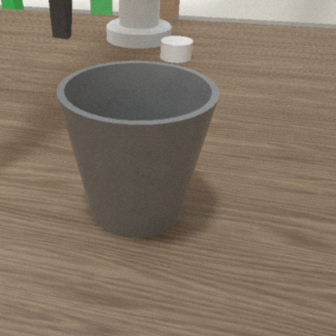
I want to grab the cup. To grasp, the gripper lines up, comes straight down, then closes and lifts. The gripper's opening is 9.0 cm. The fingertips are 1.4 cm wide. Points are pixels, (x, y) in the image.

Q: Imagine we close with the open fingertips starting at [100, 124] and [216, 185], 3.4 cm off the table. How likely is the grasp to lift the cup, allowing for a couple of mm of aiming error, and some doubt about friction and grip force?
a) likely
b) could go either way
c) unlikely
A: a
